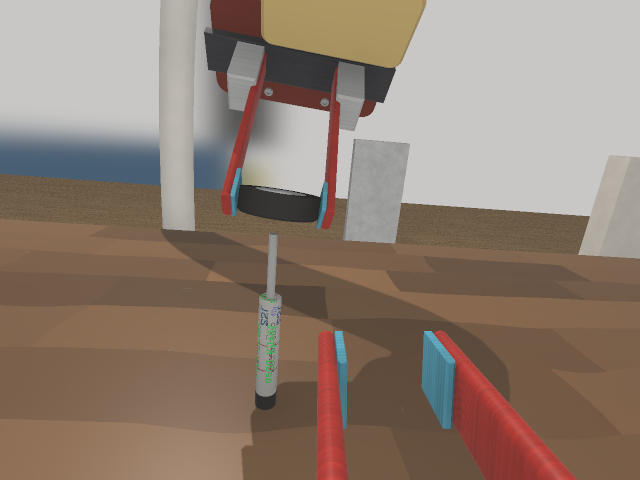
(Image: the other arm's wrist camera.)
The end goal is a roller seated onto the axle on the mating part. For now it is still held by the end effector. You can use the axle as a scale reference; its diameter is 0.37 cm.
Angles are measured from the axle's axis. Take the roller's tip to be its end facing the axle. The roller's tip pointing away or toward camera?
toward
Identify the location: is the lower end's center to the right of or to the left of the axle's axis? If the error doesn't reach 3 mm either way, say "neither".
neither
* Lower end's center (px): [277, 214]
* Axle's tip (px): [273, 233]
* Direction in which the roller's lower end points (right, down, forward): [-0.16, 0.97, 0.18]
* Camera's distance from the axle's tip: 15.3 cm
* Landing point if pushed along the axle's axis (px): [276, 234]
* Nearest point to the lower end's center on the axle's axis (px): [274, 213]
